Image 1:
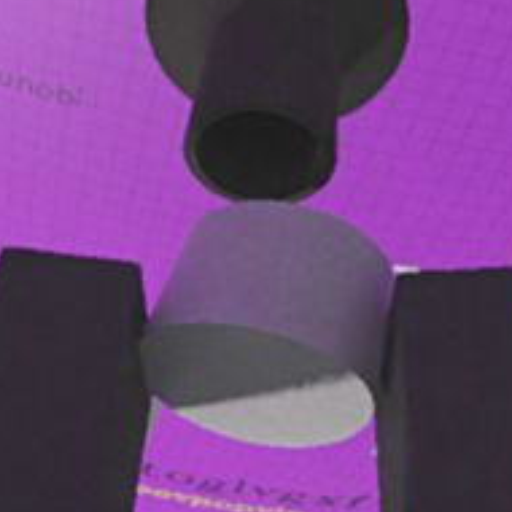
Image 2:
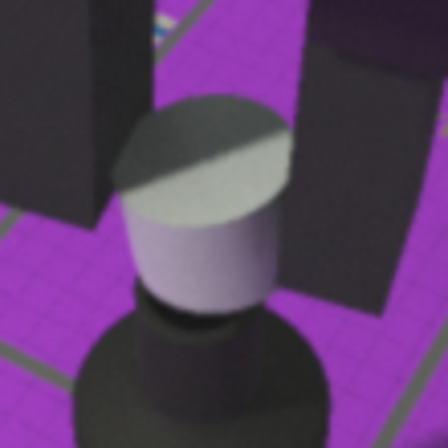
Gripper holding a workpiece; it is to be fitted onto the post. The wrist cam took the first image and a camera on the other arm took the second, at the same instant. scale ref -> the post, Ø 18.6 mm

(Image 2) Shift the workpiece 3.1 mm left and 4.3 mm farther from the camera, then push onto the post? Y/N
No. Swing the workpiece's back end 8 degrees right and 3 degrees closer to the camera, pivoting on its leading end. Then make that move, and slide it straight on.
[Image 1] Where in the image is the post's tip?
(259, 158)
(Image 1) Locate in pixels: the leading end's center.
(287, 271)
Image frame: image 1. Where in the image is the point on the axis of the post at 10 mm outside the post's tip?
(251, 219)
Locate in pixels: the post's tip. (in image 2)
(199, 286)
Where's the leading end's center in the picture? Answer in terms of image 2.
(222, 243)
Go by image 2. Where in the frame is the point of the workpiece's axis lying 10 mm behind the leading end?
(211, 190)
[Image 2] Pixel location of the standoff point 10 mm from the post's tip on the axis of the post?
(199, 240)
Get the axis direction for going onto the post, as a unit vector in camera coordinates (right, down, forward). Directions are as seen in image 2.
[-0.01, 0.72, 0.69]
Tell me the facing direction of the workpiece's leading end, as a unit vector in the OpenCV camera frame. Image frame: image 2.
[0.13, 0.75, 0.64]
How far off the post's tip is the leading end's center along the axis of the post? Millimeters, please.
14.8 mm
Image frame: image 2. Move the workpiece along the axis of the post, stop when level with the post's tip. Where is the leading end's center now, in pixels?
(222, 311)
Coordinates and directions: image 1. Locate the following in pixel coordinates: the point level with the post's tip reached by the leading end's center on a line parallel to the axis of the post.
(295, 178)
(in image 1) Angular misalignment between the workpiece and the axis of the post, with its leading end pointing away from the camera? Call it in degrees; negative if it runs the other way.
0
